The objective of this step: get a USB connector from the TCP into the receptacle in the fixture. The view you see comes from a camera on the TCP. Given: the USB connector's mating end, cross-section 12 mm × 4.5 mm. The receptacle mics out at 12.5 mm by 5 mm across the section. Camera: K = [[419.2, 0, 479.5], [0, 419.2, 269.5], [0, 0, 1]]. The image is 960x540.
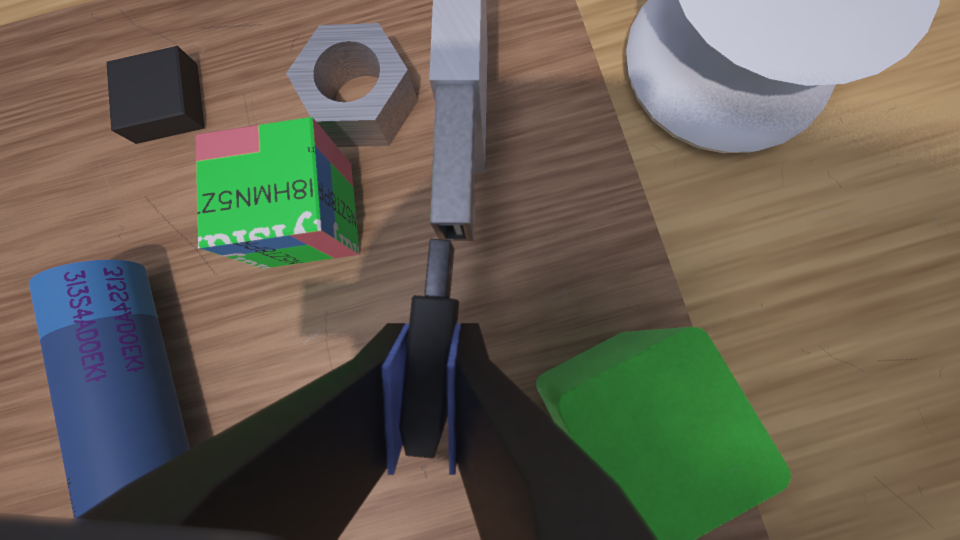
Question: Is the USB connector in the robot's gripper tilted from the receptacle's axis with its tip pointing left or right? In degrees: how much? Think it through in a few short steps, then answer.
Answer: Tip at [442, 243]
30 mm back along its center line: [430, 381]
If it were straight, that would be at [437, 383]
The difference has a component of 8.1 px left
At about 4.73 px/mm, that's 8.1 / 4.73 = 1.7 mm
Its back end leans asin(1.7 / 30) = 3° that way, so its tip points right
Answer: Right, 3°

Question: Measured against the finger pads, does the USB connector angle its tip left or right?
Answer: Right

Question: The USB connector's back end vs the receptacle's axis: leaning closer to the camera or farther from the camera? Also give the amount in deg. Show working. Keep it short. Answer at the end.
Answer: If it were straight, the USB connector would be seen about 77° from end-on
It's seen about 82° from end-on
Its back end leans 82 - 77 = 5° farther from the camera, so its tip points closer to the camera
Answer: Farther, 5°
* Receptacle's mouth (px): [453, 232]
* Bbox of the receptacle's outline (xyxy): [438, 224, 466, 239]
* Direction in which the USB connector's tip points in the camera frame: [0.09, -0.99, 0.09]
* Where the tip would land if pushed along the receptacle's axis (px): [443, 233]
